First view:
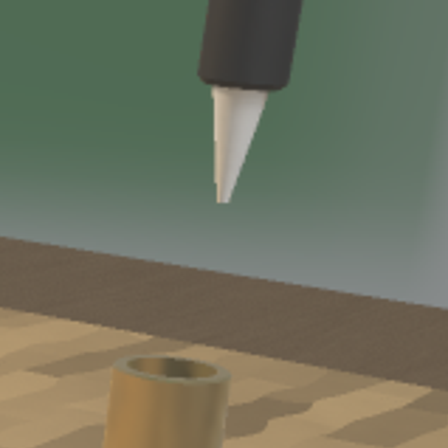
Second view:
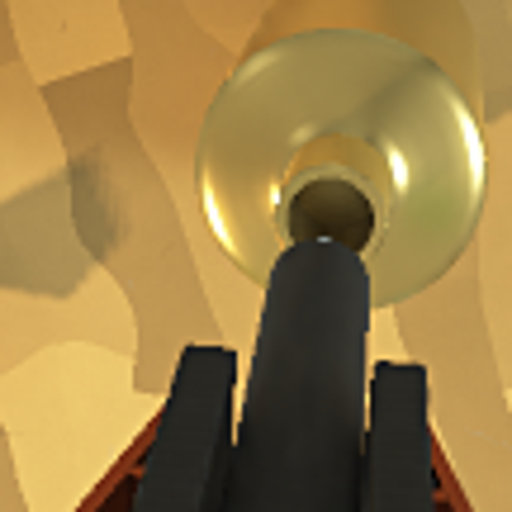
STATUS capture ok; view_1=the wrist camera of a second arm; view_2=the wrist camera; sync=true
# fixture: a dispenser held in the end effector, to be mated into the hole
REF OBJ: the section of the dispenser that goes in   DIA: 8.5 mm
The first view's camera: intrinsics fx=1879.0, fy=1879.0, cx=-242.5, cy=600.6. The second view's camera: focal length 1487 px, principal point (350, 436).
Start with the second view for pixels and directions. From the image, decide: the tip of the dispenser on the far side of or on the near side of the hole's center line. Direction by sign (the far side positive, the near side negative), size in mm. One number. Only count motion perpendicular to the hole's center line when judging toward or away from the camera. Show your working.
The second view: tip at (325, 241), hole at (330, 220)
The first view: tip at (222, 202), hole at (172, 367)
Let g be the gap along the axis, d the offset away from the second view's camera, and s the offset to the right in the second view
s ≈ -0.1 mm
In the second view it looks 3.1 mm out along the axis: 0.32 g + 0.95 d = 3.1
In the first view it looks 25.9 mm out along the axis: 0.98 g - 0.12 d - 0.17 s = 25.9
Solving: g = 25.7 mm, d = -5.4 mm
Answer: -5.4
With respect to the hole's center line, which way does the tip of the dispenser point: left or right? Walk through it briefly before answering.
Tip at (325, 241)
50 mm back along its center line: (307, 383)
If it were straight, that would be at (291, 385)
The difference has a component of 15.2 px right
At about 8.71 px/mm, that's 15.2 / 8.71 = 1.7 mm
Its back end leans asin(1.7 / 50) = 2° that way, so its tip points left
Answer: Left
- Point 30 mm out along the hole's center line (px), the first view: (196, 174)
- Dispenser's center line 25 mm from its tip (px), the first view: (249, 34)
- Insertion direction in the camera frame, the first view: [-0.05, 0.94, 0.34]
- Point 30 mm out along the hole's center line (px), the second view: (314, 286)
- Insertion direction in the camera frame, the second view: [0.06, -0.45, 0.89]
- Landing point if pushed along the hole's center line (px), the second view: (337, 188)
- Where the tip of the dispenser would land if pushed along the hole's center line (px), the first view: (200, 366)
